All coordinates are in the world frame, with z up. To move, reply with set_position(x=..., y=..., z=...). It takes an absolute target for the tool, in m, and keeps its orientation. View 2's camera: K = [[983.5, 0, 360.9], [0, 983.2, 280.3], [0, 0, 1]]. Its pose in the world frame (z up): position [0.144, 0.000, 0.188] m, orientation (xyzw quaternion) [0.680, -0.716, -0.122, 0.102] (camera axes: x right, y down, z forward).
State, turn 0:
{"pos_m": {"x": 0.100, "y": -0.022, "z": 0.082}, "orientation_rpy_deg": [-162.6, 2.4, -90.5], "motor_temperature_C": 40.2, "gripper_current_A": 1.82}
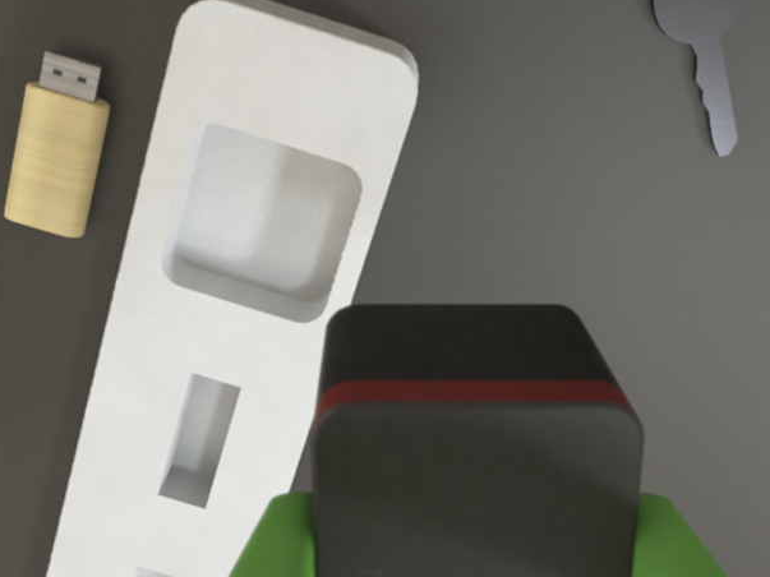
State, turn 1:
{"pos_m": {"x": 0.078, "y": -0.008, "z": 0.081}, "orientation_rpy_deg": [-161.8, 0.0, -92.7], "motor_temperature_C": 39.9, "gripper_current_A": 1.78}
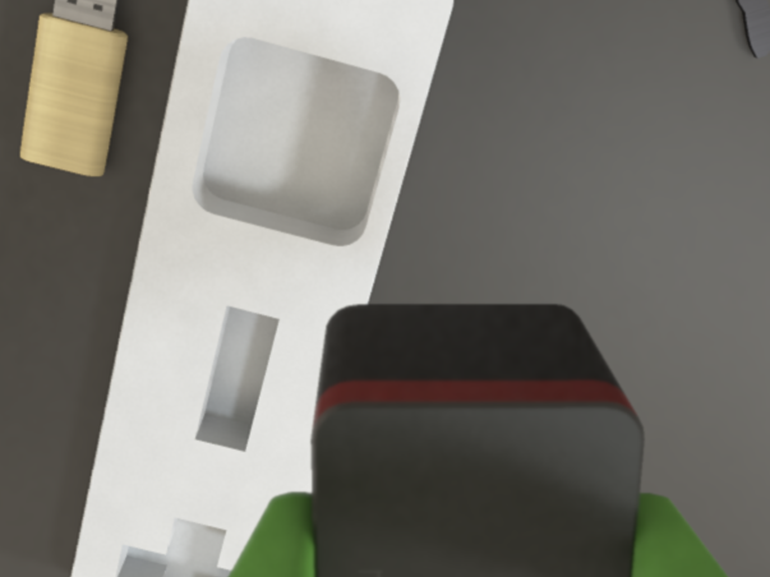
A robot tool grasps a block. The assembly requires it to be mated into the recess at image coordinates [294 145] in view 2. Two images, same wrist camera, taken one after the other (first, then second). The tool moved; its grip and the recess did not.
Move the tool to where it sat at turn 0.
set_position(x=0.100, y=-0.022, z=0.082)
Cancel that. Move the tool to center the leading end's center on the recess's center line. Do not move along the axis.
set_position(x=0.106, y=0.020, z=0.081)
